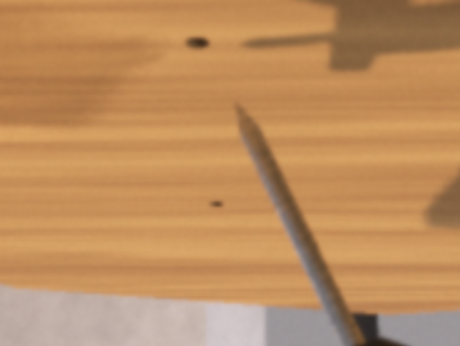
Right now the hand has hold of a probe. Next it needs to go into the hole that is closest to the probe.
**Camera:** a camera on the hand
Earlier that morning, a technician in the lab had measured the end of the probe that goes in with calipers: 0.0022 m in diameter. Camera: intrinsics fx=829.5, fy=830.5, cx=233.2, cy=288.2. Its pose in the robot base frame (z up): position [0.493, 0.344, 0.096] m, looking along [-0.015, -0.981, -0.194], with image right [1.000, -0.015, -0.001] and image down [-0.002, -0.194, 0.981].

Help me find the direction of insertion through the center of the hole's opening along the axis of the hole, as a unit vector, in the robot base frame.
[0.00, 0.00, -1.00]
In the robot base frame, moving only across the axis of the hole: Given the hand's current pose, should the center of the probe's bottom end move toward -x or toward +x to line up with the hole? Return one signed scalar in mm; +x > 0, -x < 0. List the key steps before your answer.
Move to the right ≈ -4.0 mm, along [1.00, -0.04, 0.00]
Move further from the camera ≈ -0.8 mm, along [-0.04, -1.00, 0.00]
x: -4.0 × 1.0 + -0.8 × -0.04 = -4.0 mm
Answer: -4.0
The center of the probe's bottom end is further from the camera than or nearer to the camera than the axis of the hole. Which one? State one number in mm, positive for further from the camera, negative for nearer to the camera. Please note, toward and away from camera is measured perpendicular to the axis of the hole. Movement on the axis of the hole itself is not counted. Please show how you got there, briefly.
Tip at (236, 103), hole at (197, 42)
Gap along the axis ≈ 6.2 mm
Pushed straight in, it lands at (236, 47)
Its miss has a component of 3.7 px further from the camera
Scale that way ≈ 4.75 px/mm
Offset = 3.7 / 4.75 = 0.8 mm
Answer: 0.8
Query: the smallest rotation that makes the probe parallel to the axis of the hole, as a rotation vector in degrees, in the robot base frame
[1, -24, 0]
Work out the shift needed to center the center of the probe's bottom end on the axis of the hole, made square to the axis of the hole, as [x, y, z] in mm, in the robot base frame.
[-4.0, 0.9, 0.0]
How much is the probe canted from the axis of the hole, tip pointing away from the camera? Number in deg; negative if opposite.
2
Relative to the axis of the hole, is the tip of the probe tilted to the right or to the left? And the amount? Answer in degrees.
24° left
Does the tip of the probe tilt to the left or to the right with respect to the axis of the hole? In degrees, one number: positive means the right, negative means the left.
-24
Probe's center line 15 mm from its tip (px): (300, 234)
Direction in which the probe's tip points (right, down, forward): [-0.41, -0.89, 0.19]
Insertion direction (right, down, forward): [0.00, -0.98, 0.19]
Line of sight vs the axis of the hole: 62°
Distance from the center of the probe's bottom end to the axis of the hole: 4.1 mm
